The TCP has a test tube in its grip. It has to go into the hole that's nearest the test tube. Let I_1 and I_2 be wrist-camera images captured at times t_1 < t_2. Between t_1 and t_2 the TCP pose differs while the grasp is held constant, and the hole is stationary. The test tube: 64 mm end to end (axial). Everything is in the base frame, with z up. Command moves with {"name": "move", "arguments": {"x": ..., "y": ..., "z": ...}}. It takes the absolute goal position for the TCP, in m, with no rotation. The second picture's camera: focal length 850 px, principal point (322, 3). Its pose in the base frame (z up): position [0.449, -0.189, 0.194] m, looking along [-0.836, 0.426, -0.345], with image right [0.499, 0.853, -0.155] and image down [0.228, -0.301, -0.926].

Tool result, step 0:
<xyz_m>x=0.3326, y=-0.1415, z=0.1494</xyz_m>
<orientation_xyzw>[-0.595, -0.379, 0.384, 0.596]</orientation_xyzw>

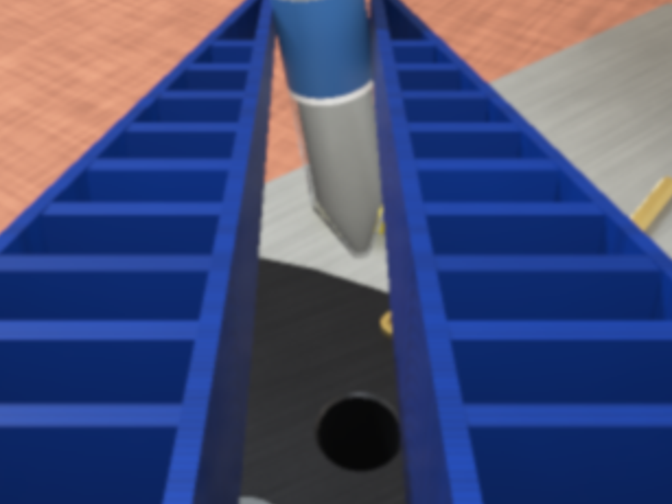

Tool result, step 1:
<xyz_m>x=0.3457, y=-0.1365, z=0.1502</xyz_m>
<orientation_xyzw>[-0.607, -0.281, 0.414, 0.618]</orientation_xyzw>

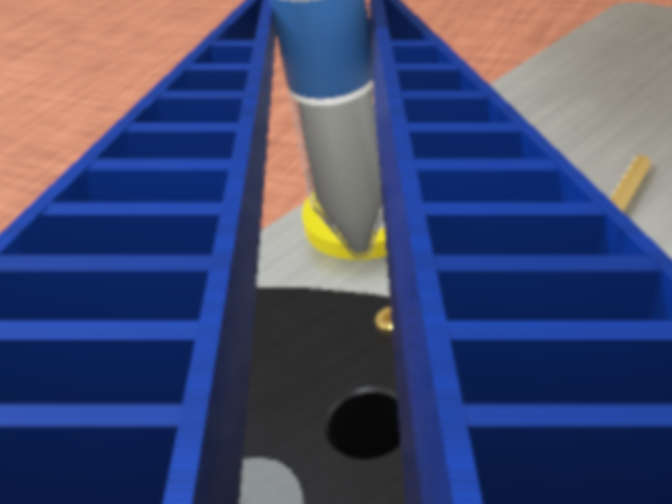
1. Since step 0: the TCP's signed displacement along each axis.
x=0.0131, y=0.0050, z=0.0008
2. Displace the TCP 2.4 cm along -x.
{"name": "move", "arguments": {"x": 0.3217, "y": -0.1365, "z": 0.1502}}
